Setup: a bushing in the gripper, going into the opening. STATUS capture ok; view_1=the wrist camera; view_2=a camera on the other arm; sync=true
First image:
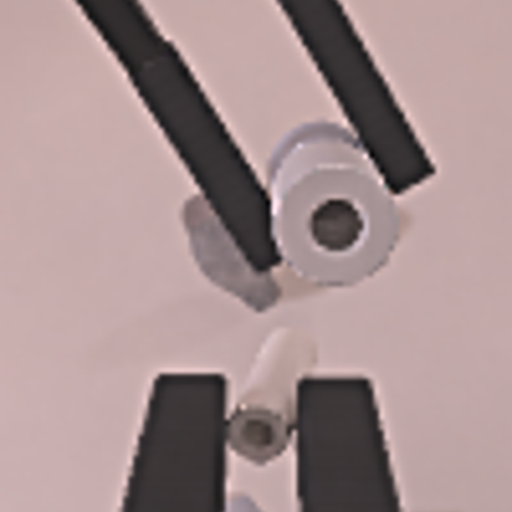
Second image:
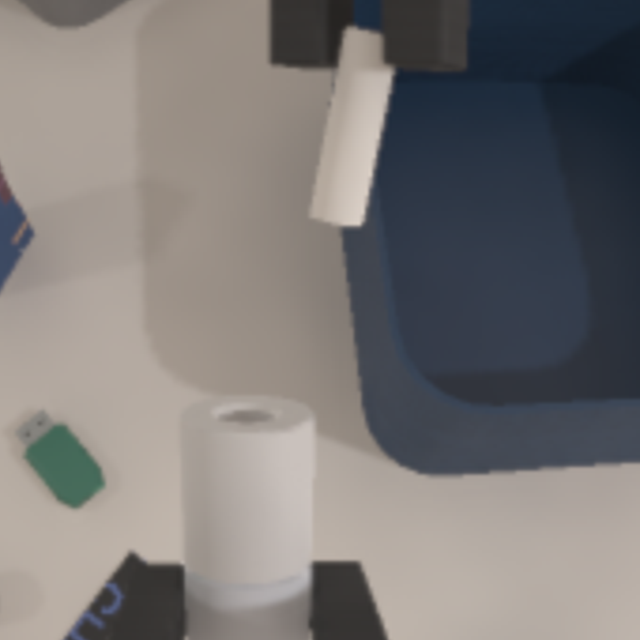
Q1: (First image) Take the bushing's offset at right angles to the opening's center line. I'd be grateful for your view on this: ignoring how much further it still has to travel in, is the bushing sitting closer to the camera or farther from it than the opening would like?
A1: farther
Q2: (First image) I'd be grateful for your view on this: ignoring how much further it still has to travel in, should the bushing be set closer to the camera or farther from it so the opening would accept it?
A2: closer
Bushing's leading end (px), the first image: [291, 352]
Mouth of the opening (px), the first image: [336, 226]
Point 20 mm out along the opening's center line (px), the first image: [347, 260]
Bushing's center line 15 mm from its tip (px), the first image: [274, 394]
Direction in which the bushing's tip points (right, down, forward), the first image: [0.13, -0.32, 0.94]
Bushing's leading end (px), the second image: [335, 220]
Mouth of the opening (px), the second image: [246, 412]
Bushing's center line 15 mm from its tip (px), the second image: [355, 117]
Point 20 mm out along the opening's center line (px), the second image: [246, 272]
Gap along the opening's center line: 27 mm
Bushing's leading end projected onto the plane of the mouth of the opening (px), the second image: [331, 402]
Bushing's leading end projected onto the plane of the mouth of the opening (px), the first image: [284, 295]
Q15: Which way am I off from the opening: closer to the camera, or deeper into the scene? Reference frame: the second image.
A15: Deeper into the scene.
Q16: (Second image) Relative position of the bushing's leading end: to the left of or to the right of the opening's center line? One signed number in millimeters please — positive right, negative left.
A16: +12
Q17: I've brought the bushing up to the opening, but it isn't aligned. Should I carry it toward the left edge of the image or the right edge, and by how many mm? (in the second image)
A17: The left edge, 12 mm
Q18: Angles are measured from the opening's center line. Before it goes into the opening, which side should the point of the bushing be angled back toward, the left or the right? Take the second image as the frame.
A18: It should be angled back toward the right.
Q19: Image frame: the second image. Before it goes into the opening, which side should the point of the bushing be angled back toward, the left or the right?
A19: It should be angled back toward the right.
